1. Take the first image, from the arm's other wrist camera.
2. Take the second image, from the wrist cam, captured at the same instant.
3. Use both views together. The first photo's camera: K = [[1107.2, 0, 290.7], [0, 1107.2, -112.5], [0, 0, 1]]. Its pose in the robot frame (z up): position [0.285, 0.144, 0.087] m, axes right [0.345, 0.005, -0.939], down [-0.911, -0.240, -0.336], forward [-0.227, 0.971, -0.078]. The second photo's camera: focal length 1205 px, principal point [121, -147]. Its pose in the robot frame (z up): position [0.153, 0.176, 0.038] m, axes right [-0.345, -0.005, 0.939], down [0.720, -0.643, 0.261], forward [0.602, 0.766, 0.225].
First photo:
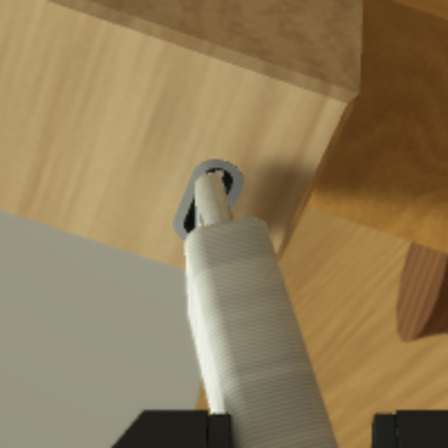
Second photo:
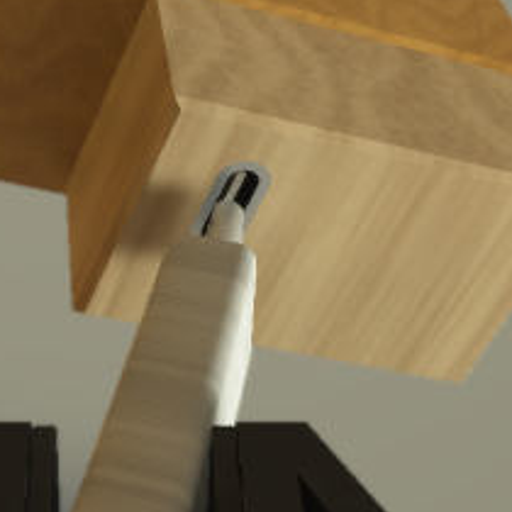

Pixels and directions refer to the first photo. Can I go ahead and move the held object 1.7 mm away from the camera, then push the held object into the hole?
Not yet. Tilt the held object's rear end 21° left and 4° towards the camera, pivoting on its tip. Roll it 20° clockwise, as seen from its rear end. Then make that move, and push it straight in.
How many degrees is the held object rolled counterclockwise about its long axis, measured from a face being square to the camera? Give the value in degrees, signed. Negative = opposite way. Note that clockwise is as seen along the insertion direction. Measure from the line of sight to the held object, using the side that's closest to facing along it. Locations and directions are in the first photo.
-9
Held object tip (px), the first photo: [208, 203]
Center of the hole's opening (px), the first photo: [208, 203]
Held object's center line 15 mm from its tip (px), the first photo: [248, 347]
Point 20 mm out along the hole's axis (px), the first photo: [169, 383]
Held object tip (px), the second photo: [227, 239]
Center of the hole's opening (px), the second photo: [229, 207]
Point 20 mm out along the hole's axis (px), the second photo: [274, 415]
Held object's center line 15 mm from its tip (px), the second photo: [189, 370]
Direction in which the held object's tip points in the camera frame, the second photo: [0.27, -0.35, 0.90]
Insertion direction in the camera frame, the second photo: [-0.08, -0.48, 0.88]
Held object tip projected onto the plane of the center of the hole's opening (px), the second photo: [224, 221]
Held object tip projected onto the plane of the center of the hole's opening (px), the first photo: [211, 188]
